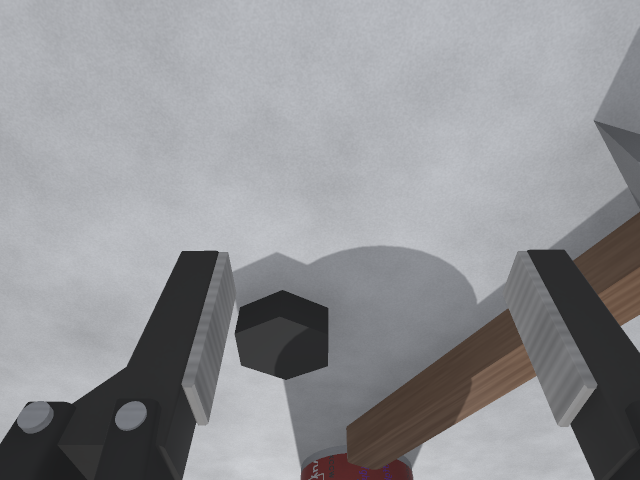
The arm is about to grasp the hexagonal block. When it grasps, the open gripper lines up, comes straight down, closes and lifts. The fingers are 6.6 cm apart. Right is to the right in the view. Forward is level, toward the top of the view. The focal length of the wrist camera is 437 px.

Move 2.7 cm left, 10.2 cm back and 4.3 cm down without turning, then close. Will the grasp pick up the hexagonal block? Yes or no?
No

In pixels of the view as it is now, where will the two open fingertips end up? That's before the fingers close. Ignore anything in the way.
(217, 364) and (359, 364)

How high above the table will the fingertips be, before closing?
0.8 cm
